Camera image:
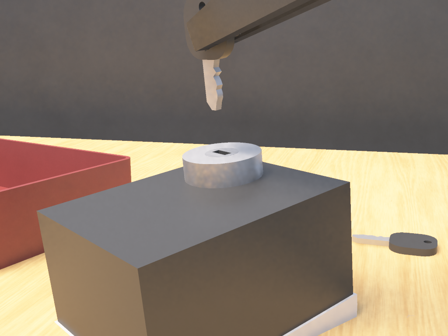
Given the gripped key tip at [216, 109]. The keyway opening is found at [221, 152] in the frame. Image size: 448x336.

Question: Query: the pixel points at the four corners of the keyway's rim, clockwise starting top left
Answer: [211, 152], [218, 150], [231, 153], [224, 155]
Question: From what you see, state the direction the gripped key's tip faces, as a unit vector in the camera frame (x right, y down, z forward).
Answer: [0.10, 0.96, 0.28]
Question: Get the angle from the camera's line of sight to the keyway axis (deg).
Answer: 75.1°
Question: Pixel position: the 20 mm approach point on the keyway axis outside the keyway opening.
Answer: [217, 102]
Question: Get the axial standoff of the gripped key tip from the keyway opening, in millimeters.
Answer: 18 mm
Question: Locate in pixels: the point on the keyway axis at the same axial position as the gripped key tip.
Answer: [217, 107]
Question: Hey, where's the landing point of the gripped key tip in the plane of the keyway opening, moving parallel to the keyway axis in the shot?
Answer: [220, 154]
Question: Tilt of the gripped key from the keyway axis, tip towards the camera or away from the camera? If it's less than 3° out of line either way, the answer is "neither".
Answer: neither
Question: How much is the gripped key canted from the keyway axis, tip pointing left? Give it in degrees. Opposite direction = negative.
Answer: -0.5
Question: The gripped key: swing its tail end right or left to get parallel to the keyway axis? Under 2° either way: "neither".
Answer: neither
